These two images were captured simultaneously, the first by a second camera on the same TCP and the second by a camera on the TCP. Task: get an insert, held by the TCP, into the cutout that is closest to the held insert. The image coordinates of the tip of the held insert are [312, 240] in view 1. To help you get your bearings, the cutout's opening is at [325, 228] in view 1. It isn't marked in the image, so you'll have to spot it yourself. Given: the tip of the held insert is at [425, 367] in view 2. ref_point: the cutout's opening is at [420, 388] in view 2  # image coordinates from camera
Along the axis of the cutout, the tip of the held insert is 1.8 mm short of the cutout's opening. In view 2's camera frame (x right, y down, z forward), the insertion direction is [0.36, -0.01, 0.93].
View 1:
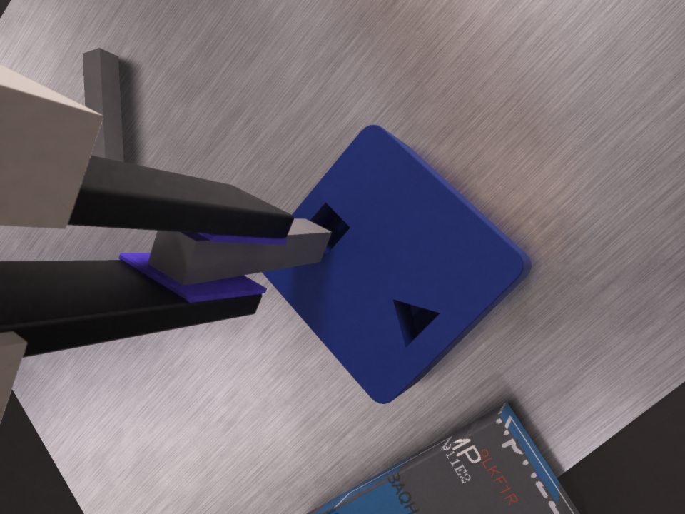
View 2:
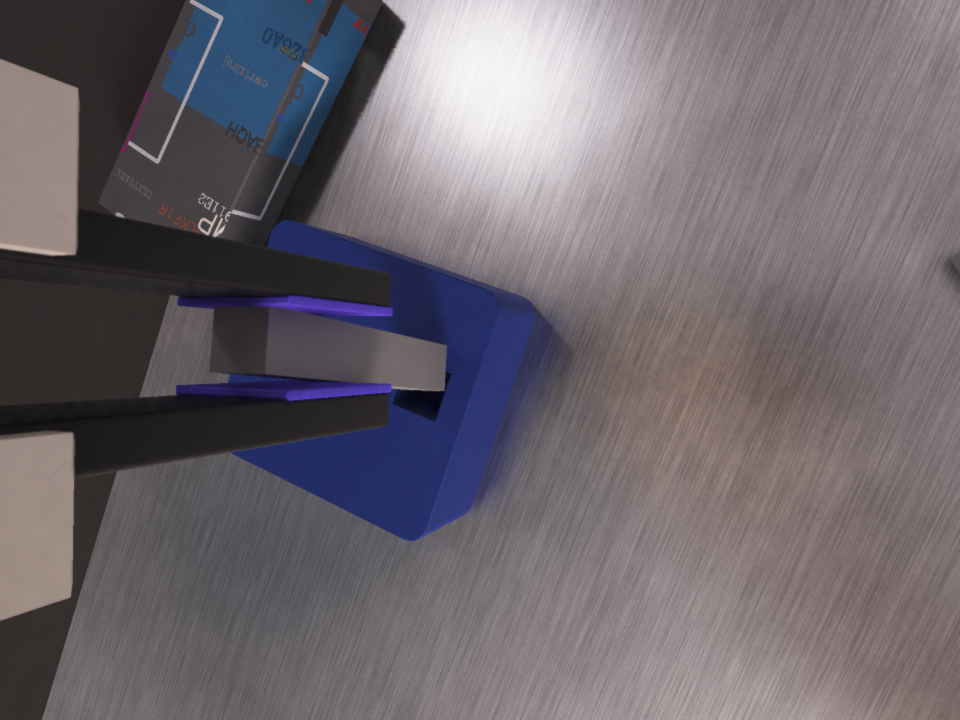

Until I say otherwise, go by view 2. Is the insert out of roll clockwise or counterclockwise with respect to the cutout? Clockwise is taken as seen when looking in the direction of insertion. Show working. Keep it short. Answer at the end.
Across its leading end, its midline runs from [423, 390] to [426, 345]
Matched to the cutout, that would run from [417, 388] to [432, 346]
So it's rolled about 19° counterclockwise
Answer: counterclockwise
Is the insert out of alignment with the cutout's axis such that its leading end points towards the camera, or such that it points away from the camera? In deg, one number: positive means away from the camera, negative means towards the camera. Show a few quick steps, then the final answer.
If it were straight, the insert would be seen about 26° from end-on
It's seen about 27° from end-on
Its back end leans 27 - 26 = 1° away from the camera, so its leading end points towards the camera
Answer: -1
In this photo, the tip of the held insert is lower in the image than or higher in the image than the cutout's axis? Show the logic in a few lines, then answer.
Leading end at [425, 367], cutout at [420, 388]
Gap along the axis ≈ 1.8 mm
Pushed straight in, it lands at [428, 367]
Its miss has a component of 20.4 px up in the image
Scale that way ≈ 4.14 px/mm
Offset = 20.4 / 4.14 = 4.9 mm
Answer: higher
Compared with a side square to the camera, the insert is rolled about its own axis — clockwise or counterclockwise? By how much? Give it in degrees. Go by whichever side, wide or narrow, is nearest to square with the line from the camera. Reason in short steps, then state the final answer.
Across its leading end, its midline runs from [423, 390] to [426, 345]
Square to the camera, that would run from [421, 390] to [428, 345]
So it's rolled about 6° counterclockwise
Answer: counterclockwise, 6 degrees
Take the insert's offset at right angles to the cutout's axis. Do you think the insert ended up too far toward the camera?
Yes
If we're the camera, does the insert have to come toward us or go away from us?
away from us
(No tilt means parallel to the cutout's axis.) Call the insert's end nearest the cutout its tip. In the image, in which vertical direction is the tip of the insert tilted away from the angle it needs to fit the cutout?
Down
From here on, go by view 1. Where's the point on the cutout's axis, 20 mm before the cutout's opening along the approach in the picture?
[297, 224]
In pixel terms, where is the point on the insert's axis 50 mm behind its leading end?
[217, 249]
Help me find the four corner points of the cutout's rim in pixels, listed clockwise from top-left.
[325, 202], [350, 227], [326, 255], [302, 229]
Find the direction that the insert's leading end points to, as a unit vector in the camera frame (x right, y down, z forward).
[0.42, -0.07, 0.90]
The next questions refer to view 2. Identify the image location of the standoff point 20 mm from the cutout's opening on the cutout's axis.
[380, 392]
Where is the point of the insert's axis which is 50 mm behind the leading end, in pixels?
[300, 348]
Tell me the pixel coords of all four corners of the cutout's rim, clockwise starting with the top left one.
[406, 355], [450, 373], [434, 421], [391, 403]
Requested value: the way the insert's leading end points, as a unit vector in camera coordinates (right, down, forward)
[0.37, 0.08, 0.92]
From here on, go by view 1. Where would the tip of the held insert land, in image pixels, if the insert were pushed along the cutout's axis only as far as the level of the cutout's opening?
[315, 240]
